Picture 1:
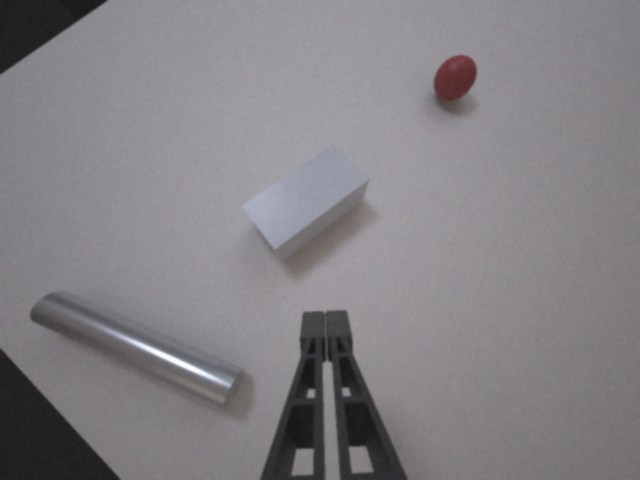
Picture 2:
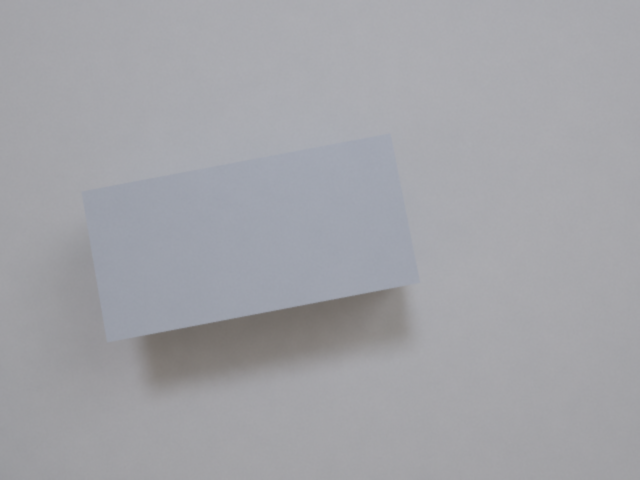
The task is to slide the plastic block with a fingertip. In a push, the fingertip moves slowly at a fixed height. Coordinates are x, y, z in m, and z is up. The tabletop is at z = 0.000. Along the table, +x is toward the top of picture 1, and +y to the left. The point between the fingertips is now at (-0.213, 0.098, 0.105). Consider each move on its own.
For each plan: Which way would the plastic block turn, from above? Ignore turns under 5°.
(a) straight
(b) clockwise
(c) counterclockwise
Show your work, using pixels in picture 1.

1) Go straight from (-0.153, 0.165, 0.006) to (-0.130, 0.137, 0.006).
Center of mass: (307, 202)
Path: (250, 251) to (282, 228)
Looking along the push, its line passes 0.001 m right of the center of mass.
That leaves almost no lever to turn it.
Answer: a

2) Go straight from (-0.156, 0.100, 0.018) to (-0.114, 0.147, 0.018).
Center of mass: (307, 202)
Path: (322, 251) to (270, 207)
Looking along the push, its line passes 0.026 m left of the center of mass.
Pushing on the left turns it clockwise.
Answer: b

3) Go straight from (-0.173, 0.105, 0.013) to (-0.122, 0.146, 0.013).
Center of mass: (307, 202)
Path: (317, 272) to (272, 217)
Looking along the push, its line passes 0.033 m left of the center of mass.
Pushing on the left turns it clockwise.
Answer: b

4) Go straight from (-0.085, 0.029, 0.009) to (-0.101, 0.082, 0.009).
Center of mass: (307, 202)
Path: (395, 183) to (340, 198)
The line of the push goes through the center of mass.
That leaves almost no lever to turn it.
Answer: a
